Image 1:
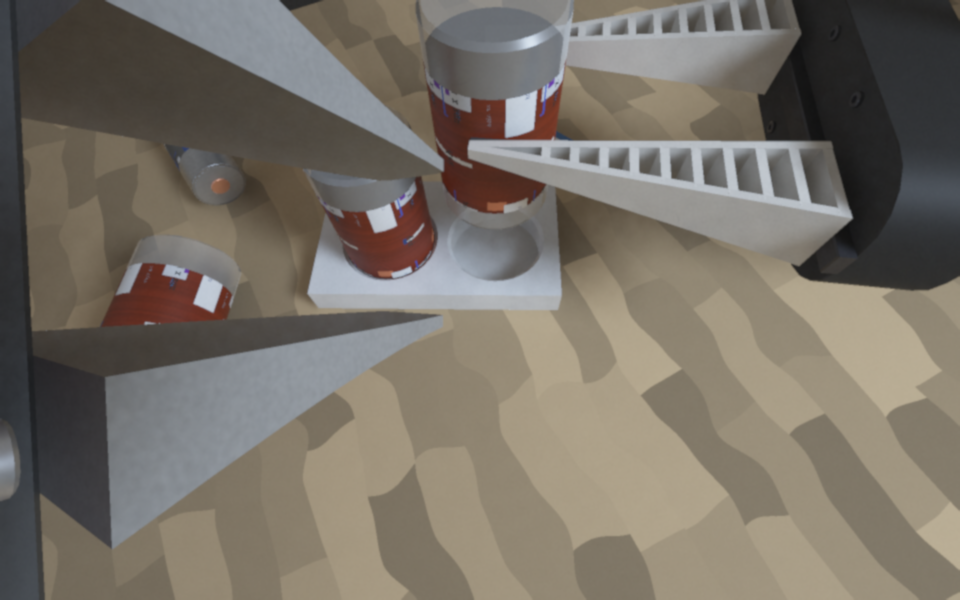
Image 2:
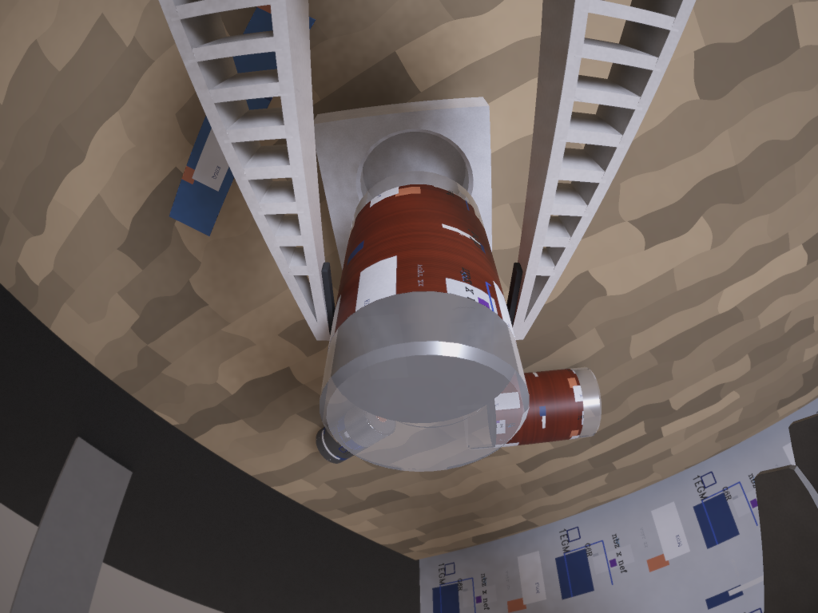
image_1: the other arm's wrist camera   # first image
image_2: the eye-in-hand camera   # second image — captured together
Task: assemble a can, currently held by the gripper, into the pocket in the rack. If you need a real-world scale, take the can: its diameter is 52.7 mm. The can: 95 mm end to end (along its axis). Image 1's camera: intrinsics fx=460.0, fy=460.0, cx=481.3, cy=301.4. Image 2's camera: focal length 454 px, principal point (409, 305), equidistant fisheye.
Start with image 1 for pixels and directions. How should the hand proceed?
It's lined up and straight, so slide it straight in.
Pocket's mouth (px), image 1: (495, 239)
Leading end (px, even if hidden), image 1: (495, 189)
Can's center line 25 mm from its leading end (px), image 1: (495, 153)
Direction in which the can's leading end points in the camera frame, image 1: [0.03, 0.45, 0.89]
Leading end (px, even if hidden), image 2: (417, 228)
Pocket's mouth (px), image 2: (414, 184)
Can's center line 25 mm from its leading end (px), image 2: (418, 263)
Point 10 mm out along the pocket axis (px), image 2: (415, 193)
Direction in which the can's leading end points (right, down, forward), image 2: [-0.01, -0.63, 0.77]
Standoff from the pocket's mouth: 44 mm
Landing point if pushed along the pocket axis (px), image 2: (414, 184)
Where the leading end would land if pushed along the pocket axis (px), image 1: (495, 239)
